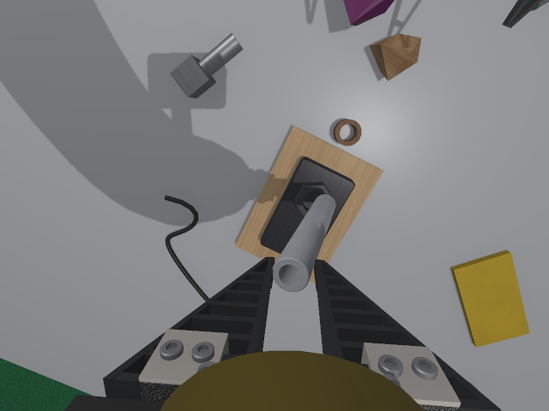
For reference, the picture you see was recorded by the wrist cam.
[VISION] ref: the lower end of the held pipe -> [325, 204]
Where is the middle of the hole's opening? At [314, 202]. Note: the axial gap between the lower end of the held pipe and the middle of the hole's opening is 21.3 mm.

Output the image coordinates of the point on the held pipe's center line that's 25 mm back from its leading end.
[320, 214]

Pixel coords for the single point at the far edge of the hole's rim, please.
[317, 213]

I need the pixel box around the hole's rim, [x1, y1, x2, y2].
[302, 191, 326, 213]

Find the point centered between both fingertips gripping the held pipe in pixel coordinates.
[294, 263]

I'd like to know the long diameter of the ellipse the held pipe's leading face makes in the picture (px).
21 px

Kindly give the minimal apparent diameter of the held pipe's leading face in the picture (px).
20 px

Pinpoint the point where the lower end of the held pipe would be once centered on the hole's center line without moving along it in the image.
[316, 210]

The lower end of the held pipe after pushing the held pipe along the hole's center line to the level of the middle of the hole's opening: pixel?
[322, 197]

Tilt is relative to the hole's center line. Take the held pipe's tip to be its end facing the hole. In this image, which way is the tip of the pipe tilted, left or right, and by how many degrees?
Right, 12 degrees

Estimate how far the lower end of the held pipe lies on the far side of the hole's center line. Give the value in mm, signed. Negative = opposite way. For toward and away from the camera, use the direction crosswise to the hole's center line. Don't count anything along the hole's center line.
-3

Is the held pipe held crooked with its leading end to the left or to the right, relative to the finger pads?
Right

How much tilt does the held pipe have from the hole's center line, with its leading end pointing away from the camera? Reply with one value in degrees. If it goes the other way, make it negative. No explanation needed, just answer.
4

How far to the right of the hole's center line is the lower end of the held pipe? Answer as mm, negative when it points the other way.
8
